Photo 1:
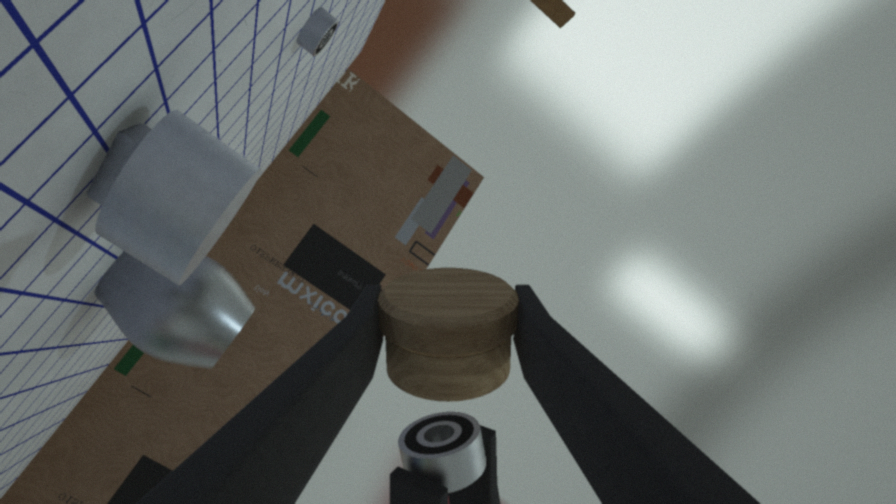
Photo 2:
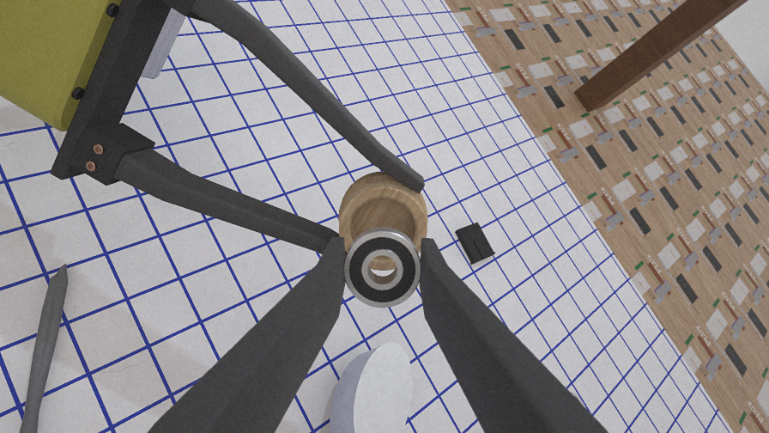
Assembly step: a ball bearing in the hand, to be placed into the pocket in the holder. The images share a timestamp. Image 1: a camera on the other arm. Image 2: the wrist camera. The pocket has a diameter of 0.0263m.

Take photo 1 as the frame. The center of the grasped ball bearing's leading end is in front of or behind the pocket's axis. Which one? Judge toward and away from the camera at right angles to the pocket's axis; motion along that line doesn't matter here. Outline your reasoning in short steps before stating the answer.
Photo 1: leading end at [439, 433], pocket at [448, 366]
Photo 2: leading end at [382, 262], pocket at [383, 230]
Let g be the gap along the axis, d the offset away from photo 1's camera, and s the offset to the right in photo 1
s ≈ -2.8 mm
In photo 1 it looks 20.0 mm out along the axis: 0.86 g - 0.51 d - 0.01 s = 20.0
In photo 2 it looks 0.0 mm across the axis (right is positive): 0.85 d + 0.53 s = 0.0
Solving: g = 24.3 mm, d = 1.7 mm
Answer: Behind
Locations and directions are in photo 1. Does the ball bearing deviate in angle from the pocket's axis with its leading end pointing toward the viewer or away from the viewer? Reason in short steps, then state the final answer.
Leading end at [439, 433]
10 mm back along its center line: [444, 462]
If it were straight, that would be at [439, 460]
The difference has a component of 2.6 px toward the viewer
At about 2.22 px/mm, that's 2.6 / 2.22 = 1.2 mm
Its tail end leans asin(1.2 / 10) = 7° that way, so its leading end points away from the viewer
Answer: Away
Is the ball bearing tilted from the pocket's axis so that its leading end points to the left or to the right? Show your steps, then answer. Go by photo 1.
Leading end at [439, 433]
10 mm back along its center line: [444, 462]
If it were straight, that would be at [439, 460]
The difference has a component of 5.5 px to the right
At about 3.21 px/mm, that's 5.5 / 3.21 = 1.7 mm
Its tail end leans asin(1.7 / 10) = 10° that way, so its leading end points to the left
Answer: Left
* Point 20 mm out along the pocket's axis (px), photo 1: [448, 424]
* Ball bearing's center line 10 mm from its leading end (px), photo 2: [382, 268]
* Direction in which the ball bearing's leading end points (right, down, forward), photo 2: [0.01, -0.10, 0.99]
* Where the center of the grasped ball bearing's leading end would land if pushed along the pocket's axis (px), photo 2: [383, 238]
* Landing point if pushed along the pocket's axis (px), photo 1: [438, 363]
